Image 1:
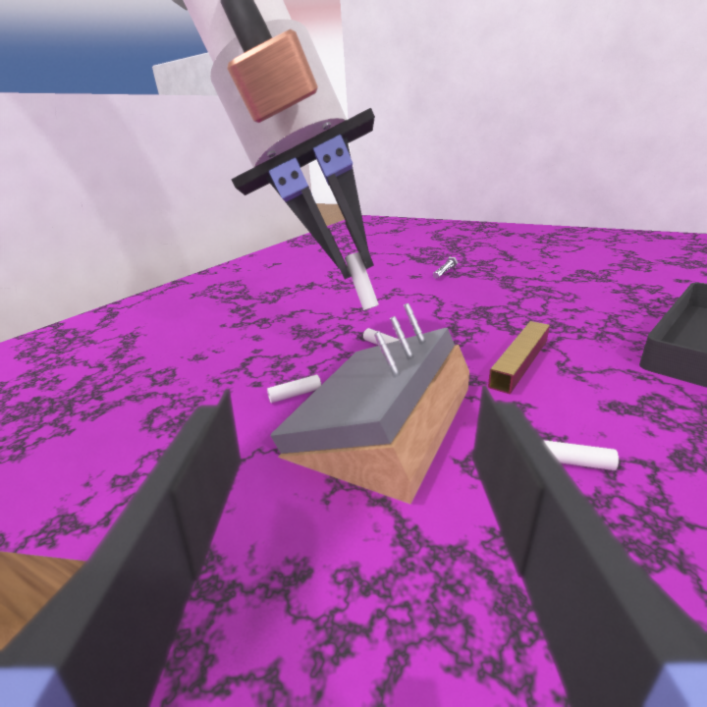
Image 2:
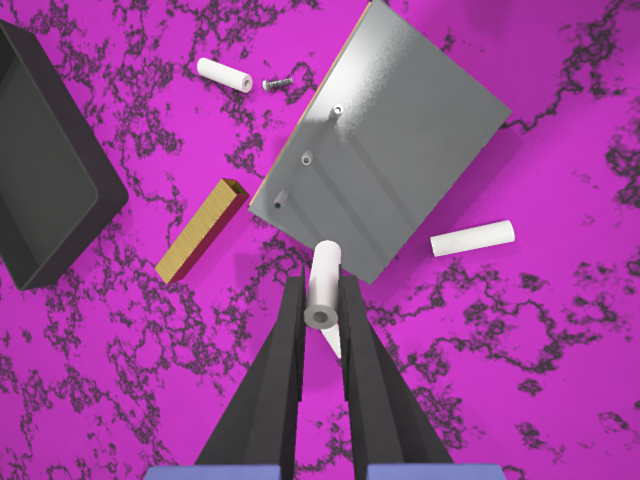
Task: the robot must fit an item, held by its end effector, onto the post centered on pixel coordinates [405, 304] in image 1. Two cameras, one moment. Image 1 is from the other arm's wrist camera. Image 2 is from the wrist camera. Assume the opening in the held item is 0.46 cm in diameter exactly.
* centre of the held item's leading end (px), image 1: x=371, y=307
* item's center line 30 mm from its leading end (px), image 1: x=354, y=262
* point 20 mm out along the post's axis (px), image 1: x=392, y=273
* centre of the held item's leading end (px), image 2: x=328, y=251
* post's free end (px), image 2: x=277, y=205
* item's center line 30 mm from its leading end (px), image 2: x=321, y=305
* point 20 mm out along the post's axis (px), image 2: x=269, y=220
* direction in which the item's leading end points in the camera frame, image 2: [0.09, -0.52, 0.85]
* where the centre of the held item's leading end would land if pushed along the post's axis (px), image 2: x=327, y=247
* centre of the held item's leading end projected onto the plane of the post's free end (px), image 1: x=373, y=313

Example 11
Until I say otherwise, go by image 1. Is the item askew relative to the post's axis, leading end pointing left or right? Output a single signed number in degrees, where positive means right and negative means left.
-5

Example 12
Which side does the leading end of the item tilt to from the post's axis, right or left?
left

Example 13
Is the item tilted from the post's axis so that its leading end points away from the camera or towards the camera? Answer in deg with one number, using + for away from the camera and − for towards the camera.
-11

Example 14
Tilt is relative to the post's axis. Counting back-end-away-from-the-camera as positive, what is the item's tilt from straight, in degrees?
11 degrees

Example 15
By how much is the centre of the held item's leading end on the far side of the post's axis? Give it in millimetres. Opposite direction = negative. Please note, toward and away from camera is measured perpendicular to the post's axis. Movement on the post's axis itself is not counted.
16

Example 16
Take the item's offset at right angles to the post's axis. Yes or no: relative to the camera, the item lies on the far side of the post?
Yes

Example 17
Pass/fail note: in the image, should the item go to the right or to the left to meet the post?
To the right
